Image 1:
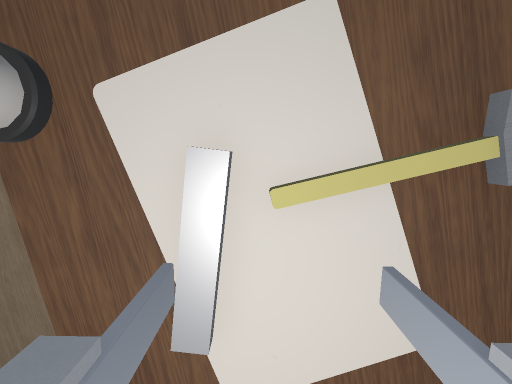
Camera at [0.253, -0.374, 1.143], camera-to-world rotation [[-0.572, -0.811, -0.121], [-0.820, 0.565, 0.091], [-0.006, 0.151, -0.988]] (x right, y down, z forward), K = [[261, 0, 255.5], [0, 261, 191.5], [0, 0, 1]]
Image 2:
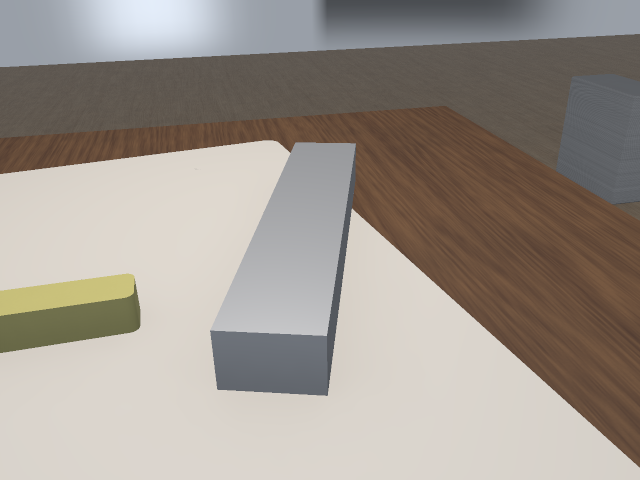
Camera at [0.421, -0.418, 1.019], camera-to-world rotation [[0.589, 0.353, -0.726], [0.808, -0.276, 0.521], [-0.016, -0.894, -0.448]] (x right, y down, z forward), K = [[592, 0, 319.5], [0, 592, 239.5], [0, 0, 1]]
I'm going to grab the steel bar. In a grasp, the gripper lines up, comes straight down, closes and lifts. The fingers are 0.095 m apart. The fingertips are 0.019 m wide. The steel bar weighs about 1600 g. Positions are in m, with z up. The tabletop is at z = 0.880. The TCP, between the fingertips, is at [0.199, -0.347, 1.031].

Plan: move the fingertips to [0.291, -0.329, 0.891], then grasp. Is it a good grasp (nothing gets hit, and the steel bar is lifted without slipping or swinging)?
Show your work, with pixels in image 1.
Open fingertips: [146, 146] and [246, 147]
Their height above the table: 0.011 m
Way in: clear.
The fingers overlap it by 0.014 m from their tips.
Width at the pads: 0.038 m
Once gripped, the pads press on it head-on.
Weight: about 1600 g
Center of mass: [201, 252], 0.102 m horizontally from the middle of where it's gripped
That's more twist than the pads can resist.
Answer: No

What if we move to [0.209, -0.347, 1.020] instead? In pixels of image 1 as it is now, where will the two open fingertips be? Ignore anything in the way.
[168, 256] and [360, 259]

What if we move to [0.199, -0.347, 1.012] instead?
[185, 265] and [364, 268]

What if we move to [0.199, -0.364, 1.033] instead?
[202, 265] and [415, 268]

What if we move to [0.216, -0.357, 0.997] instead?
[187, 221] and [352, 224]
